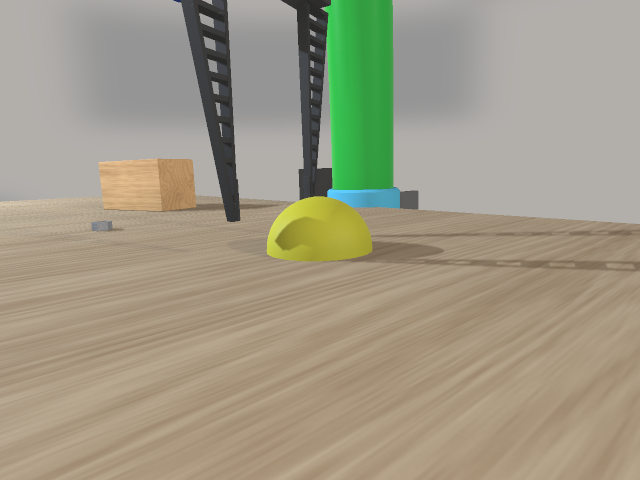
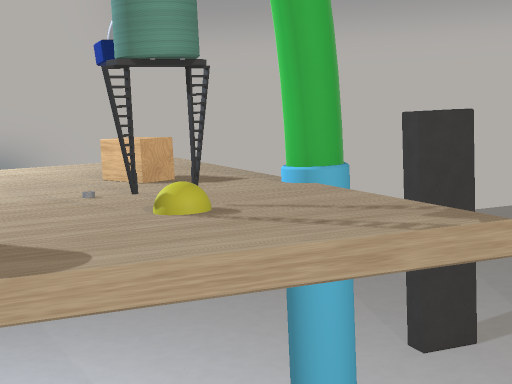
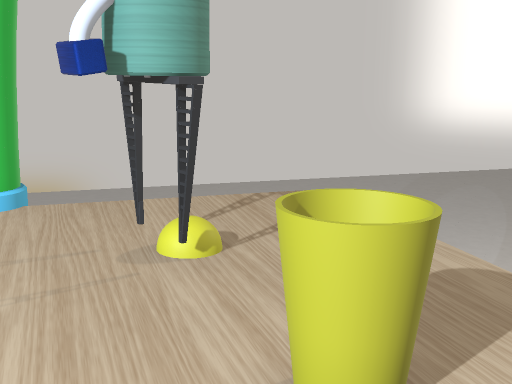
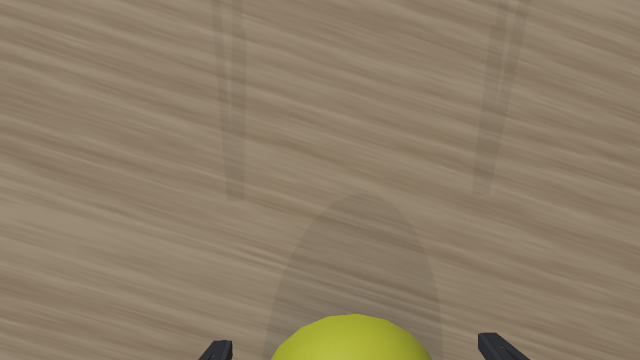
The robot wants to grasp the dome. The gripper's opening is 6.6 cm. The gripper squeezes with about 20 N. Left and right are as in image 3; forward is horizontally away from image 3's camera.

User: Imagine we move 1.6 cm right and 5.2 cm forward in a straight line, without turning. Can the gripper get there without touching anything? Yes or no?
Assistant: No
